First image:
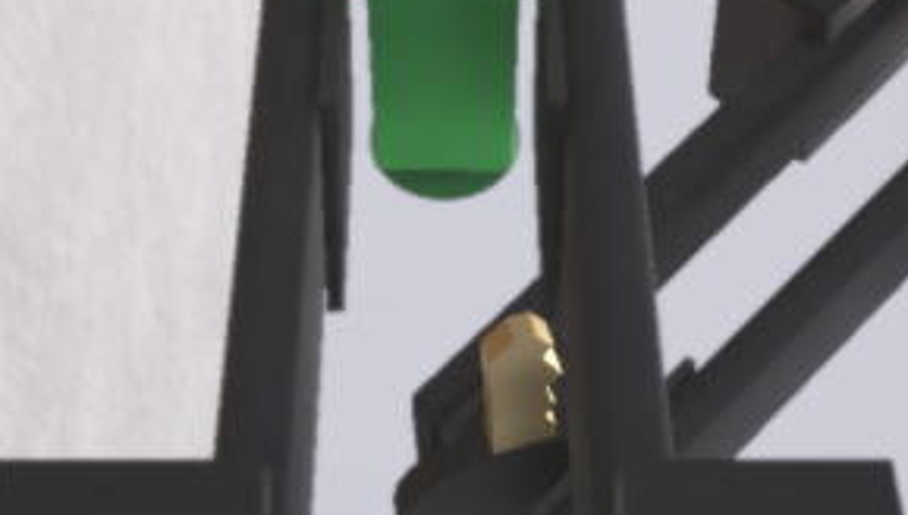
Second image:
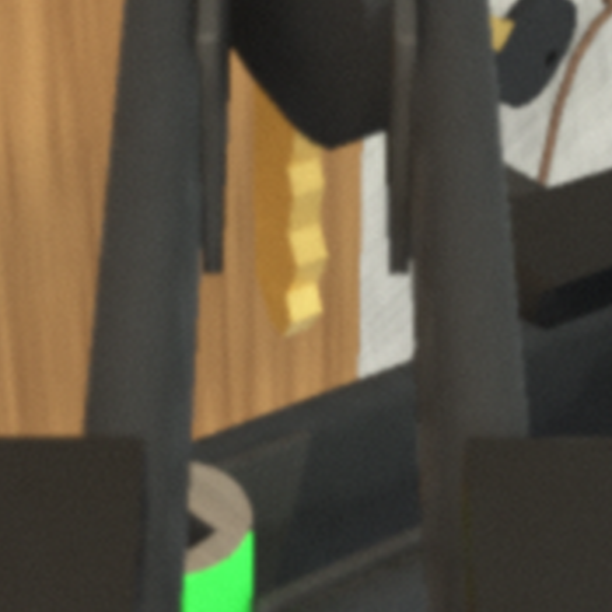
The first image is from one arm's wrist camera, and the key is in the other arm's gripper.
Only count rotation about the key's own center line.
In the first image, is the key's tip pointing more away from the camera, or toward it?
toward

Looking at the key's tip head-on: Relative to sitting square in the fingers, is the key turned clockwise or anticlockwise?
clockwise
